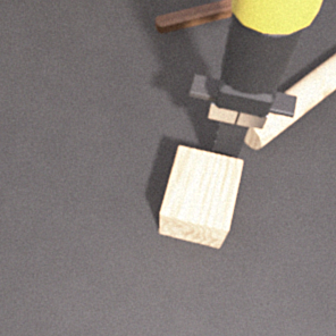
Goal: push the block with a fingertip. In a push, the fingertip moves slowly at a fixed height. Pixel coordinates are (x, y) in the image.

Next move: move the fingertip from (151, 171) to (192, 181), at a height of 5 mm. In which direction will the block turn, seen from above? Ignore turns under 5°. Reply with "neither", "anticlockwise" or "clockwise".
clockwise

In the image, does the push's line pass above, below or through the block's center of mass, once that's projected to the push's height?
Above it

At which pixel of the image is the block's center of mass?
(199, 198)

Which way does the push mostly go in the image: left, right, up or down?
right
